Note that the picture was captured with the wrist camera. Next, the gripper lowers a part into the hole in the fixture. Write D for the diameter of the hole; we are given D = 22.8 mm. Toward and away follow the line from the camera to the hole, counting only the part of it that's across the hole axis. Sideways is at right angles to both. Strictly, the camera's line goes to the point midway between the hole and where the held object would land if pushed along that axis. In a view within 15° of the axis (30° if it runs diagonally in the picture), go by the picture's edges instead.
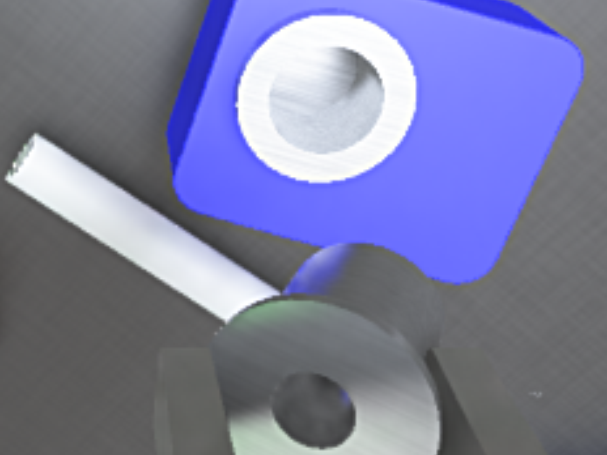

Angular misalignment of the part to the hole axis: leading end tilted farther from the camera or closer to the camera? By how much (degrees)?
13° farther
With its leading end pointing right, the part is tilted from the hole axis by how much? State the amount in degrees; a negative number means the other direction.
20
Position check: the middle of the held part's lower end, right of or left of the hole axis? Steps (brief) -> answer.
Leading end at [364, 313], hole at [326, 100]
Gap along the axis ≈ 80.8 mm
Pushed straight in, it lands at [280, 121]
Its miss has a component of 50.2 px left
Scale that way ≈ 5.12 px/mm
Offset = 50.2 / 5.12 = 9.8 mm
Final answer: left
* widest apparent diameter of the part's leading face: 160 px
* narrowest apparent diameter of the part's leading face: 134 px
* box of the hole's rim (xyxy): [268, 45, 384, 153]
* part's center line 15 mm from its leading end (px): [338, 361]
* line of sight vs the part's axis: 28°
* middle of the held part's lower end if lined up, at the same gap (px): [433, 284]
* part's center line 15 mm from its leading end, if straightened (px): [389, 370]
